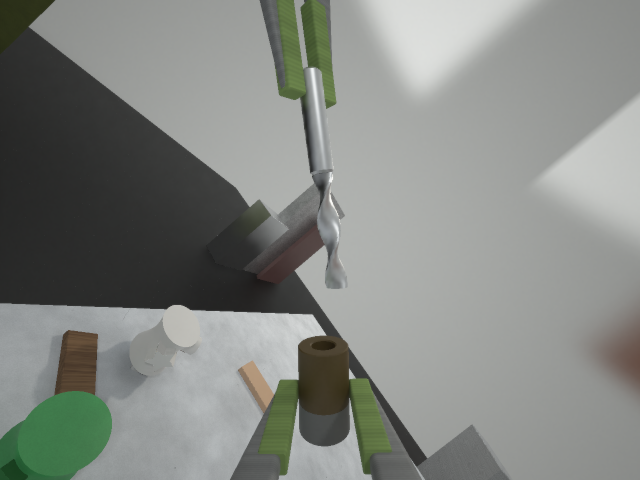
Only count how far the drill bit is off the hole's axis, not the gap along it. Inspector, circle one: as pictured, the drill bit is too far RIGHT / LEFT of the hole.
Right
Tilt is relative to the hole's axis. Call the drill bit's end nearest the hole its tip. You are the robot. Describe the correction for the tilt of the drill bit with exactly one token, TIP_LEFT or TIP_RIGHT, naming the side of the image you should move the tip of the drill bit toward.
TIP_LEFT
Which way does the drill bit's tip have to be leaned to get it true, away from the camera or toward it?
Toward
